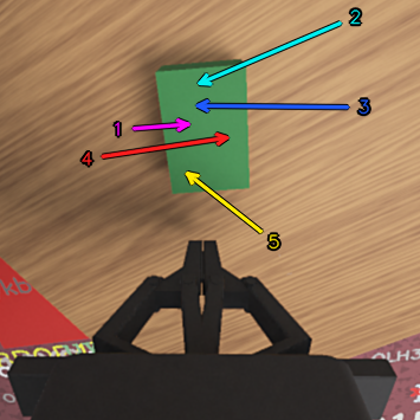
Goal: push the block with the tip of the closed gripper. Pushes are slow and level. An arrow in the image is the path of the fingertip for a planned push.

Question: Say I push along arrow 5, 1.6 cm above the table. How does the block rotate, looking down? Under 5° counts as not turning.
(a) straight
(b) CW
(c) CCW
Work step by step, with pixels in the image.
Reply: The push goes from [260, 231] to [187, 173].
In the image, it goes mostly left.
The center of mass is at [206, 127].
The push's line passes below the center of mass.
Pushing left, below the center of mass, turns it clockwise.
Answer: b
